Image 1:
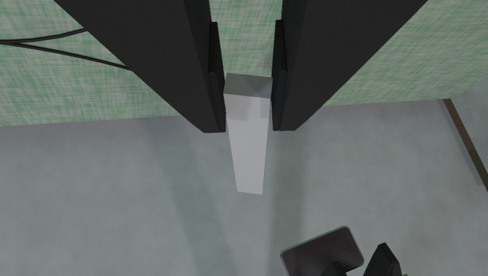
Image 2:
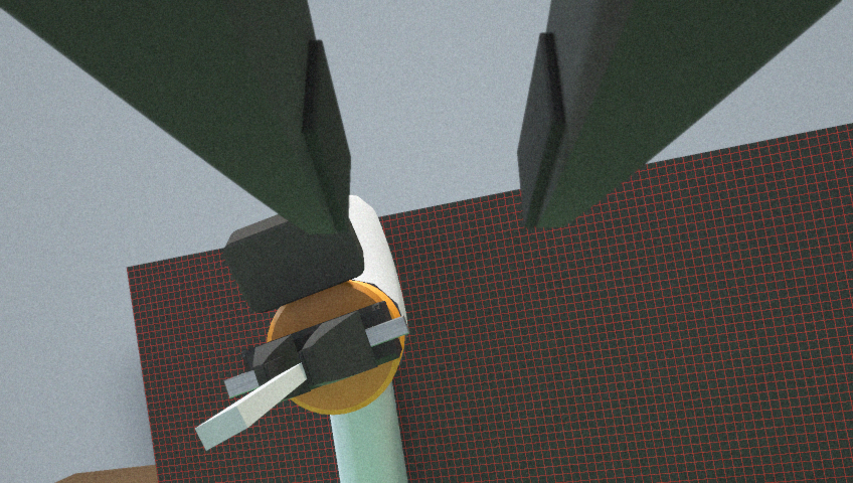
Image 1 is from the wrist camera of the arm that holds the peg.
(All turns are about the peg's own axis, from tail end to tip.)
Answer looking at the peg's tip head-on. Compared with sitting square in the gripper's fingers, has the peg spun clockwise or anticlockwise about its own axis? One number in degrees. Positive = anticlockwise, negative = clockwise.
9
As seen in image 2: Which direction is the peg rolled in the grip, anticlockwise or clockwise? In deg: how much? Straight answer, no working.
anticlockwise, 9°
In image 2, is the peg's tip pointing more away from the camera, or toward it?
toward
